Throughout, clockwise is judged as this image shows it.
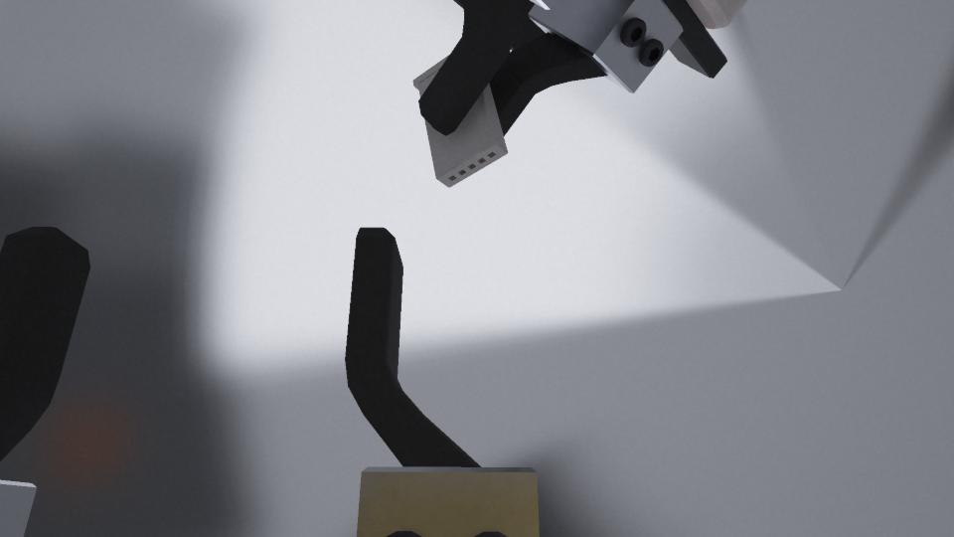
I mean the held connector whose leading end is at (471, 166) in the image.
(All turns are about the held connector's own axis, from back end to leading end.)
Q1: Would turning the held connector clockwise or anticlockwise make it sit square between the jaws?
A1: anticlockwise

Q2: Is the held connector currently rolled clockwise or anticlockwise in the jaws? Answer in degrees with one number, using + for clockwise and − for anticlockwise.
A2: 7
